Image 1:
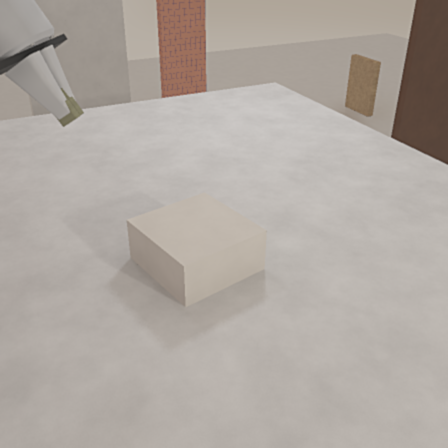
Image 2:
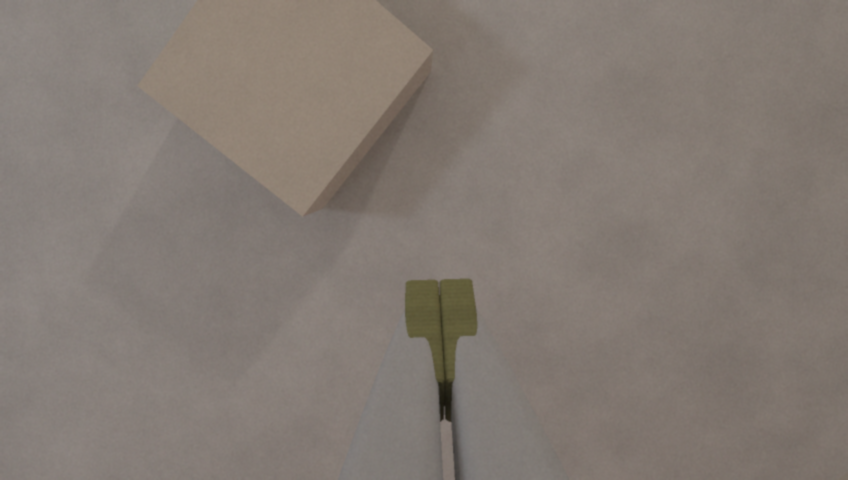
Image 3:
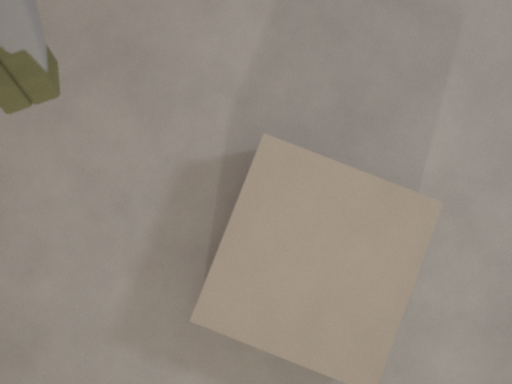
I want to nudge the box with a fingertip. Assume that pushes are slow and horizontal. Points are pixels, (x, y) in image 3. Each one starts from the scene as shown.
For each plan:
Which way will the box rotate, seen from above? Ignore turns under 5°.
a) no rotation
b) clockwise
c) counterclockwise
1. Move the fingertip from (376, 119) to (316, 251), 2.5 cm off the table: a
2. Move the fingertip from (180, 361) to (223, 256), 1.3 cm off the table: b
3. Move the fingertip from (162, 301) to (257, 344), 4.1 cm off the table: c
